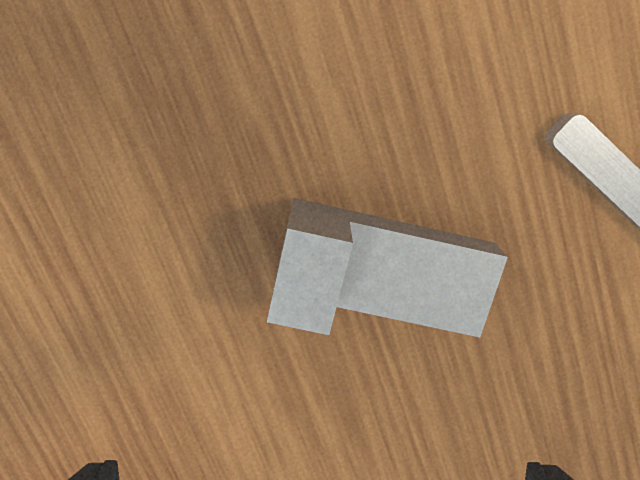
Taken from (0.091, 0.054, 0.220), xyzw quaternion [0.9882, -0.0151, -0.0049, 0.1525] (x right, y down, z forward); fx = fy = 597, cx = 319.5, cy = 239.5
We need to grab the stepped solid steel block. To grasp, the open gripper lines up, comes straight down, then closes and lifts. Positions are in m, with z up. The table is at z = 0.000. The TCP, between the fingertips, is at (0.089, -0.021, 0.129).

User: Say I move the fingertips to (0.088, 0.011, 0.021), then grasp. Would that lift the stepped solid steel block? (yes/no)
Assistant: no
